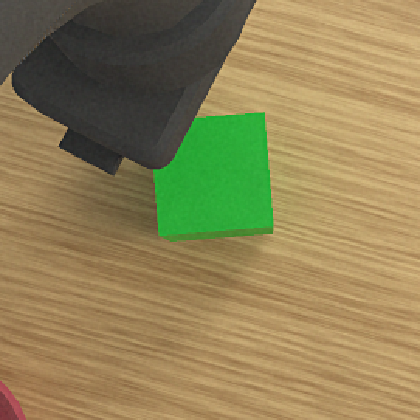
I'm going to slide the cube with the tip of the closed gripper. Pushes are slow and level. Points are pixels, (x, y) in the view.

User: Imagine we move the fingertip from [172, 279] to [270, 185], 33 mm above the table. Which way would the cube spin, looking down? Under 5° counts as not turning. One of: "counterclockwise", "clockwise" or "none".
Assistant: counterclockwise
